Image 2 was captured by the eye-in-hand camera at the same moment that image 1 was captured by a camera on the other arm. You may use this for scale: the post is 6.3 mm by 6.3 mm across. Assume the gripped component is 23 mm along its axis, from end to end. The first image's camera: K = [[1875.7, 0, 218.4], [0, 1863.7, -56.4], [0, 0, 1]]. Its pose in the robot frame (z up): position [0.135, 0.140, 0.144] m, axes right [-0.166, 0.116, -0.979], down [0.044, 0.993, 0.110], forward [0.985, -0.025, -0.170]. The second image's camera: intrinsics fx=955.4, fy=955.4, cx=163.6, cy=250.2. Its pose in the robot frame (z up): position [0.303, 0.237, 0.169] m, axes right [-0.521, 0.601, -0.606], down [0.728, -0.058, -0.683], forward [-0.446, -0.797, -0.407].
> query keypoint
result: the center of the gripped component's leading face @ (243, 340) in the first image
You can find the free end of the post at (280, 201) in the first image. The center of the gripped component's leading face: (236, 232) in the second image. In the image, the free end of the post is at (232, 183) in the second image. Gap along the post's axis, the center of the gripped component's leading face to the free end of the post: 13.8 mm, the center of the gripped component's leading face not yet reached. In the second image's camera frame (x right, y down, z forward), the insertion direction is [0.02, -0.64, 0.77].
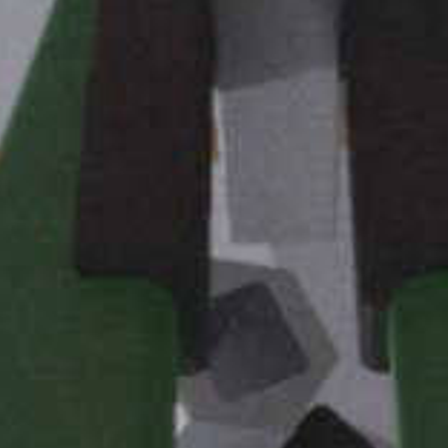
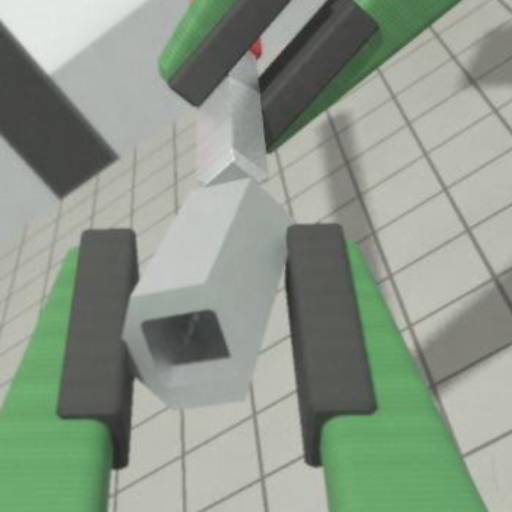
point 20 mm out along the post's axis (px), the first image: (283, 341)
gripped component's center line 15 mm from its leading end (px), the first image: (181, 429)
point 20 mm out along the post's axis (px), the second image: (239, 297)
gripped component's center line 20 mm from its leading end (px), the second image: (197, 328)
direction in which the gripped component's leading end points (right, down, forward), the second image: [0.24, -0.43, 0.87]
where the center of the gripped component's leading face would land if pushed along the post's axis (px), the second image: (232, 157)
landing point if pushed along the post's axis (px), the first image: (237, 242)
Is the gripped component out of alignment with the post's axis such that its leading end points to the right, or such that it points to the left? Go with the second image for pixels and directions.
right
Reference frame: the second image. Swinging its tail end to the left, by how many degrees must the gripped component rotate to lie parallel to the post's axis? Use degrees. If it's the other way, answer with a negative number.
-11
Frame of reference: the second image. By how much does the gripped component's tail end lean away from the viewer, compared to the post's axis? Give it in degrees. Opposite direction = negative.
-14
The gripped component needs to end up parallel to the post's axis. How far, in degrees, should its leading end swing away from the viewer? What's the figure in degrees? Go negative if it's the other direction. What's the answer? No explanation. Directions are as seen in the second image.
-14
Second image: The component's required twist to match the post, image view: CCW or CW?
CCW
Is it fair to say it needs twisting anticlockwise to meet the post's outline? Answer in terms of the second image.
Yes
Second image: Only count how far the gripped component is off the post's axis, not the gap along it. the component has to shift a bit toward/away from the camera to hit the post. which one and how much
away, 3.6 mm
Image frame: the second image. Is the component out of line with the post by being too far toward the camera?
Yes
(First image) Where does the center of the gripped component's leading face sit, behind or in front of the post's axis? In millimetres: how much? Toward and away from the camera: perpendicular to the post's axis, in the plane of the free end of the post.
in front, 2.5 mm
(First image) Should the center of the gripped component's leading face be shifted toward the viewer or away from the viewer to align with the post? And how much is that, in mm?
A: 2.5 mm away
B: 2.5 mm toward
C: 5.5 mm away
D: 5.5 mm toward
A
